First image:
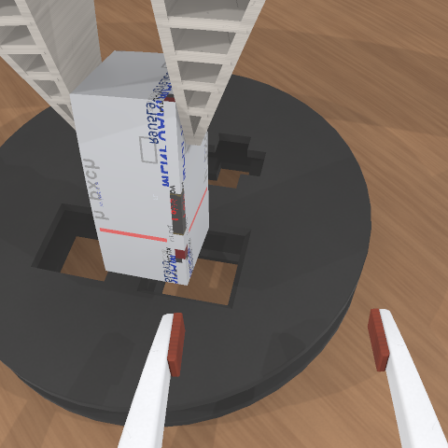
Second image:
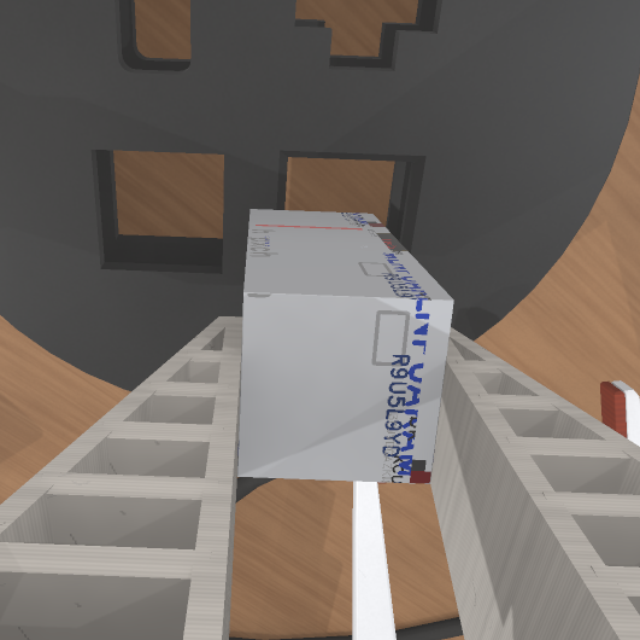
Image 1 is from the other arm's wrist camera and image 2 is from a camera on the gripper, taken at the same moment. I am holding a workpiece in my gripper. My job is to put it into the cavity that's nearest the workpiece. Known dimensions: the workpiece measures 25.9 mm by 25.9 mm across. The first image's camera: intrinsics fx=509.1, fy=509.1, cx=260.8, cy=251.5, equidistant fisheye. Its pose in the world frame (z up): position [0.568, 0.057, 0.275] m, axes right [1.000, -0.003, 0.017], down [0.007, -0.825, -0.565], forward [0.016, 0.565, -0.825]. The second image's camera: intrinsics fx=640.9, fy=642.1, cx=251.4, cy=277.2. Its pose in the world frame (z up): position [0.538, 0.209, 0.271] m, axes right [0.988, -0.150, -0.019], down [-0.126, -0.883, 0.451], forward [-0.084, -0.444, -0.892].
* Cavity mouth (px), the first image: (195, 259)
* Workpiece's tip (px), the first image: (158, 248)
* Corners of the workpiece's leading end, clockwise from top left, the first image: (134, 215), (209, 227), (187, 285), (105, 270)
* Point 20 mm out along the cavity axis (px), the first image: (189, 222)
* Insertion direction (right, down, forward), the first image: [-0.02, 0.57, 0.82]
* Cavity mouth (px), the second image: (345, 221)
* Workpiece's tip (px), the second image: (307, 270)
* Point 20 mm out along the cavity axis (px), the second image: (356, 258)
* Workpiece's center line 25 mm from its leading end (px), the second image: (317, 307)
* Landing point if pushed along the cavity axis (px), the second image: (304, 245)
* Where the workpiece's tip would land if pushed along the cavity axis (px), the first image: (164, 270)
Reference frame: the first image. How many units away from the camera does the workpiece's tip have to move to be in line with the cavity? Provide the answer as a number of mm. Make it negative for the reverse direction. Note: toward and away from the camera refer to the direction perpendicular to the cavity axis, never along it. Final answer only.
2.0
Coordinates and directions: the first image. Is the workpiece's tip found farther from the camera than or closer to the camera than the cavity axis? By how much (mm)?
2.0 mm closer
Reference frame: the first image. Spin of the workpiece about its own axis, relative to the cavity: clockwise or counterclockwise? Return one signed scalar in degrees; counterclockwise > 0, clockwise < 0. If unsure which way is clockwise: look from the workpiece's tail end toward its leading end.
0
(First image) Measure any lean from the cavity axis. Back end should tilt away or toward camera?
toward
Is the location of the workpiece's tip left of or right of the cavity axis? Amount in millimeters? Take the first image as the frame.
11.0 mm left
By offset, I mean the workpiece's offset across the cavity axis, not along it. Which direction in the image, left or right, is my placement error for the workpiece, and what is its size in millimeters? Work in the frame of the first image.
Left, 11.0 mm
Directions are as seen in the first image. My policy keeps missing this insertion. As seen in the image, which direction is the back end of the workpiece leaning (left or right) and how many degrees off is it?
Right, 5 degrees
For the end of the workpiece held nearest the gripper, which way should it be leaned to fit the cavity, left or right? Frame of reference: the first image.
left
